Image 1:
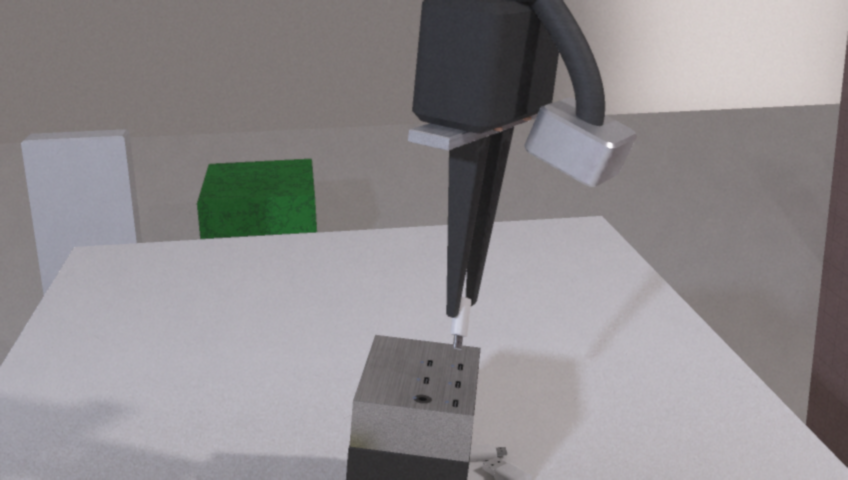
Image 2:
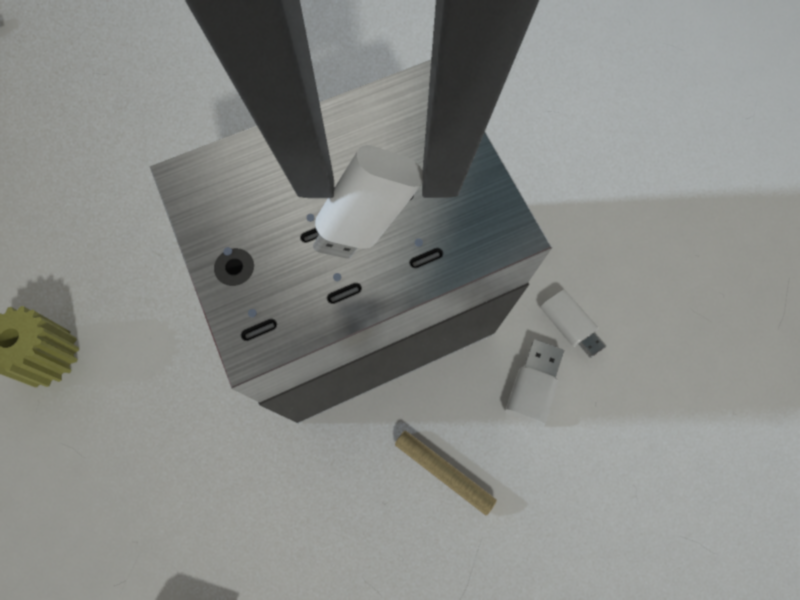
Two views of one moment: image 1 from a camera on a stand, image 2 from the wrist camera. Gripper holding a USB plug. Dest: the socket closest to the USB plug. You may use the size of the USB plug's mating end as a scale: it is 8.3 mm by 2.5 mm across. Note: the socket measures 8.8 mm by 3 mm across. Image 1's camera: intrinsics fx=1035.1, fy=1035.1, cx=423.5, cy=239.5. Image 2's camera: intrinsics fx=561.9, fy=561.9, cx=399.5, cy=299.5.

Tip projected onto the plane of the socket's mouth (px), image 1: (453,383)
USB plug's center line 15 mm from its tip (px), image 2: (362,207)
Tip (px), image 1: (457,348)
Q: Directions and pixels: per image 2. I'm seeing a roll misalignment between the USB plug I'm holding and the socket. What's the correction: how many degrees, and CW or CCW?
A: 24.2° CCW
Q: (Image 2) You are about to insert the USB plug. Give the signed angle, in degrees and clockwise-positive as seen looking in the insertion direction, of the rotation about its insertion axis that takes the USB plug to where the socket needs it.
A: -24.2°
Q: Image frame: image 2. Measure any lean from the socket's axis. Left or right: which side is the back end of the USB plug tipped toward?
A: Right
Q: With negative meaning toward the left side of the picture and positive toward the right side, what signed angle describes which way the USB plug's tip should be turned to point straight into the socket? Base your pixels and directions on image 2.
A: +29.7°
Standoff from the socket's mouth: 20.4 mm
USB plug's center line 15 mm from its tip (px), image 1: (460,320)
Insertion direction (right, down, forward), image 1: [-0.09, 0.94, 0.33]
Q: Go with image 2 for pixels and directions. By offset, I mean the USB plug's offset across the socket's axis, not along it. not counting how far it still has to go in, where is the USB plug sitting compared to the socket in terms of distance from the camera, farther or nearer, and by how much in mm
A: farther, 2.6 mm
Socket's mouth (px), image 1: (458,384)
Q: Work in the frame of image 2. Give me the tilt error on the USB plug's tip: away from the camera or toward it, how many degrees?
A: Toward the camera, 4.6°
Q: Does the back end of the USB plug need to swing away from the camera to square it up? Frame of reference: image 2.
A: No
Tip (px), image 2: (332,251)
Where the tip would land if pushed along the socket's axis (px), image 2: (341,283)
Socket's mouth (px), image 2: (344,293)
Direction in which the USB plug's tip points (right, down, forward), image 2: [-0.46, 0.46, 0.76]
